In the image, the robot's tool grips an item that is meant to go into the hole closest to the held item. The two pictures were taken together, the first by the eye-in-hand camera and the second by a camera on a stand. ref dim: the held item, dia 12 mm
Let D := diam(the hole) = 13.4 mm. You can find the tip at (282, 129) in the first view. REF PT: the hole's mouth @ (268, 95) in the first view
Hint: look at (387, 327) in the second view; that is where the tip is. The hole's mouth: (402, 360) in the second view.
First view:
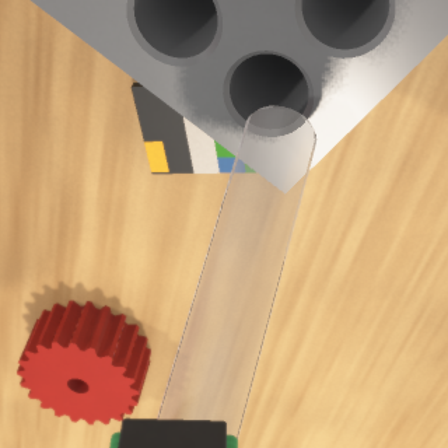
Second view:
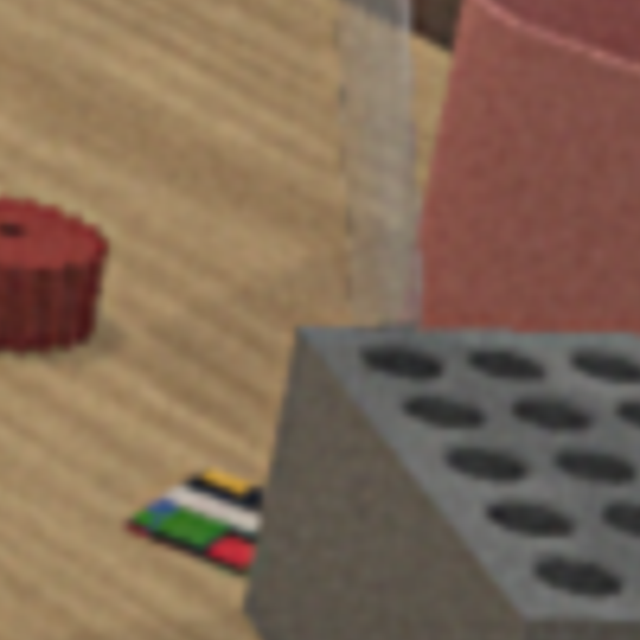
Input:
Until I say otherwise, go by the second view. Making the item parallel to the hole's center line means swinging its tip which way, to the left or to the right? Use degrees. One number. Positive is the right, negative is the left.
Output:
-14
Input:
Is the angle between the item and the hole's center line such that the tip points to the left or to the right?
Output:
right
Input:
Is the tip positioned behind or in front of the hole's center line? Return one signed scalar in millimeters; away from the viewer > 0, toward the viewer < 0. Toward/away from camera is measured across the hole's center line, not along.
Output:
-1.7
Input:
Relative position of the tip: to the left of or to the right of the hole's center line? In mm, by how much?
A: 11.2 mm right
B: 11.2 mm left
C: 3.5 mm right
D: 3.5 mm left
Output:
D
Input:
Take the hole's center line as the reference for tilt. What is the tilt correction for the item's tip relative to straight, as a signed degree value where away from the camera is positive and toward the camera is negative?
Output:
+15°
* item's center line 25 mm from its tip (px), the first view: (245, 259)
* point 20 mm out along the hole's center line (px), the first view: (252, 164)
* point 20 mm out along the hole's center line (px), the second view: (425, 250)
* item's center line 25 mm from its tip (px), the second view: (380, 177)
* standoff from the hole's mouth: 5.9 mm
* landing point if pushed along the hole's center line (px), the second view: (381, 359)
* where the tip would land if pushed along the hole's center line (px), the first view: (286, 110)
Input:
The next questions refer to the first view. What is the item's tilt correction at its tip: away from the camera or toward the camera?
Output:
The tip needs 21° away from the camera.
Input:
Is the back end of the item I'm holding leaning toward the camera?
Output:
No.
